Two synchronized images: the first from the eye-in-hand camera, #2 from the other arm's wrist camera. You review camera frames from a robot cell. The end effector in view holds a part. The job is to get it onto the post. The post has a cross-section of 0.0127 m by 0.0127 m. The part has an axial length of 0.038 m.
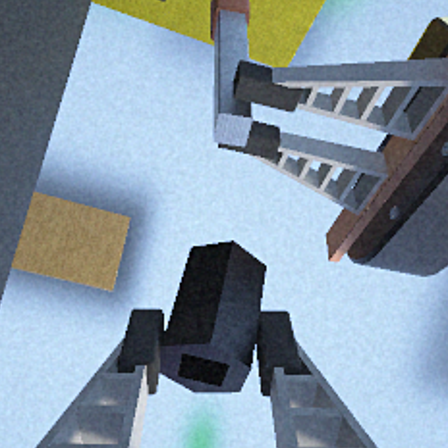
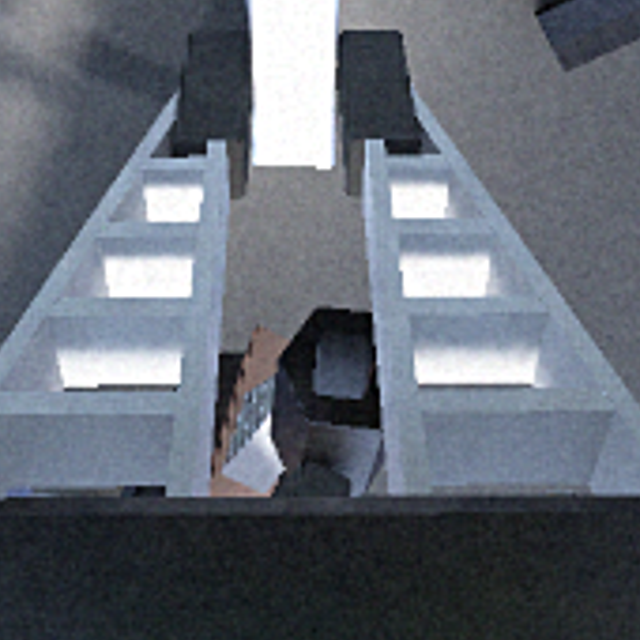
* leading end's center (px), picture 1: (224, 270)
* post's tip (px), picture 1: (232, 130)
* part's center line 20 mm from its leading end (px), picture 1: (214, 318)
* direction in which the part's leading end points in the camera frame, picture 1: [0.18, -0.78, 0.60]
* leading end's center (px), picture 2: (348, 365)
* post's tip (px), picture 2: (296, 139)
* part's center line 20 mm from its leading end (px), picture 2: (338, 407)
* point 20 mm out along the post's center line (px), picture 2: (296, 228)
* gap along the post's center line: 58.4 mm
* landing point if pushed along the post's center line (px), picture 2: (359, 136)
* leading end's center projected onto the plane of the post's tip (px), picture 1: (223, 152)
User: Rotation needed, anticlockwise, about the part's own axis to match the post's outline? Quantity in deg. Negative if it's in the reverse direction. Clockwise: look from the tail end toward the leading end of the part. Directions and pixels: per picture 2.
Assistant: -1
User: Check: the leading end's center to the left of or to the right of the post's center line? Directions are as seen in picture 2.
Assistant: right
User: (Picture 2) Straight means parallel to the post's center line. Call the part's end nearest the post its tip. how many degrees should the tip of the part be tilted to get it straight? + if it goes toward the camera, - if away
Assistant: -11°
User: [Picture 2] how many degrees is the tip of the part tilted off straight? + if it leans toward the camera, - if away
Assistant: +11°
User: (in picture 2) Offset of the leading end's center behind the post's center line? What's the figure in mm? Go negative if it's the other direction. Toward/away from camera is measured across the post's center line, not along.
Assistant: 1.2
